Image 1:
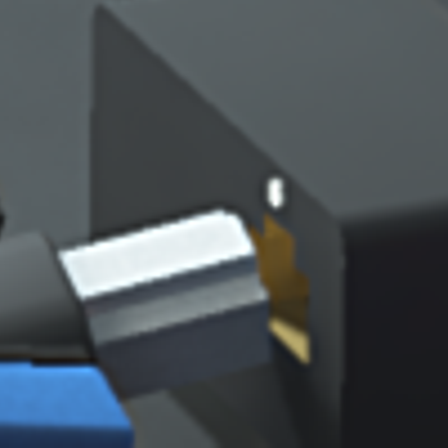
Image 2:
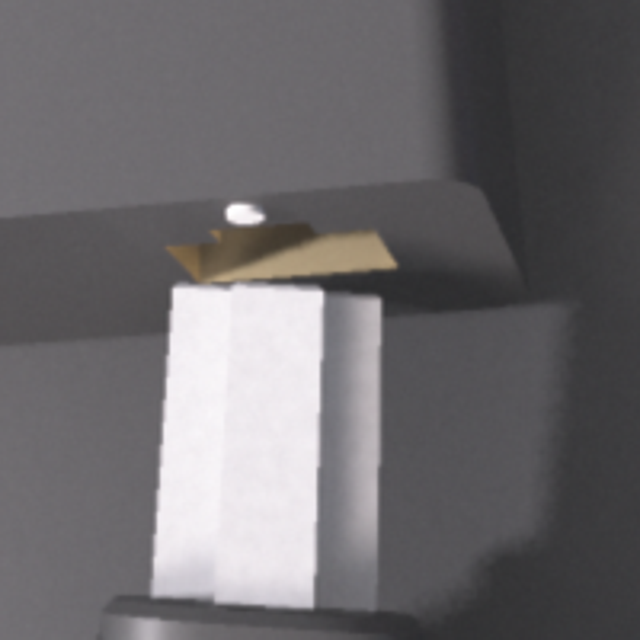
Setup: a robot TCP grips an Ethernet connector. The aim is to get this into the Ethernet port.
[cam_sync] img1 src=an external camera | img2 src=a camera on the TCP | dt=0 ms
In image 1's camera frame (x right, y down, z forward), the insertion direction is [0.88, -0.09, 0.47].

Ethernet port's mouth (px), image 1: [277, 292]
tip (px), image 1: [250, 285]
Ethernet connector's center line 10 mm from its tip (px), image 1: [131, 316]
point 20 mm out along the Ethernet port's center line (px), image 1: [45, 332]
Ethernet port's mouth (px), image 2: [283, 257]
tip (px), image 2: [276, 295]
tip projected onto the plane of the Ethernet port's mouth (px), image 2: [276, 252]
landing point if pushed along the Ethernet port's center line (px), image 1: [277, 280]
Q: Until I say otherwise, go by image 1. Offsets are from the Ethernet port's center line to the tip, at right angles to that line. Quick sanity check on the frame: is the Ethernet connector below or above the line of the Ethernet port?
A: Above
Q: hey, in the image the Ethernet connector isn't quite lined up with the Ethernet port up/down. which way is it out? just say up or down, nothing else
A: up
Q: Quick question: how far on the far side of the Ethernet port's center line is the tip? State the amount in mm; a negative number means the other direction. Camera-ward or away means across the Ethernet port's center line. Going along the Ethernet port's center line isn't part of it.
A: 0
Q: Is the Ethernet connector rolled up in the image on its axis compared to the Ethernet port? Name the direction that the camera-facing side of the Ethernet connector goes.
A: no
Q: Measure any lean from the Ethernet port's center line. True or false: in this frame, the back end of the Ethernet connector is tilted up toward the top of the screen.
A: False
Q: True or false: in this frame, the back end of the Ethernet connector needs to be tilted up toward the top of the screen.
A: True
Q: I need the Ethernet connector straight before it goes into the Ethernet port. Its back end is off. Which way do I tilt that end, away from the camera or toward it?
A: Toward the camera.
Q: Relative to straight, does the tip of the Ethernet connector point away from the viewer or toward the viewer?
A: toward
